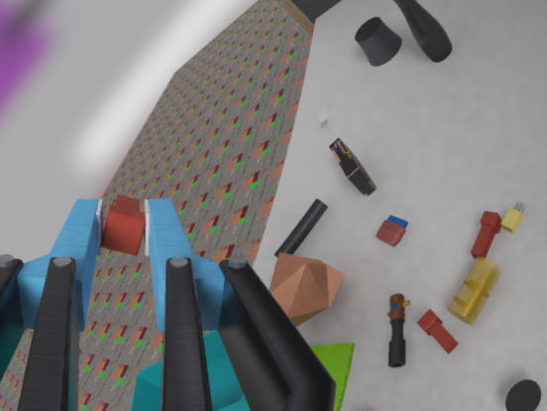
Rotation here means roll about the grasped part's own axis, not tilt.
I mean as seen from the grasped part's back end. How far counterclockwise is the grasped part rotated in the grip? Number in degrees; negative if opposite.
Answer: -14
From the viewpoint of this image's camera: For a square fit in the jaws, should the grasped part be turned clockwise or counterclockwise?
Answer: counterclockwise
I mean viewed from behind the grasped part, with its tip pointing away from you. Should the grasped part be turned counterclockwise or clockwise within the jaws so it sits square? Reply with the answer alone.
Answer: counterclockwise
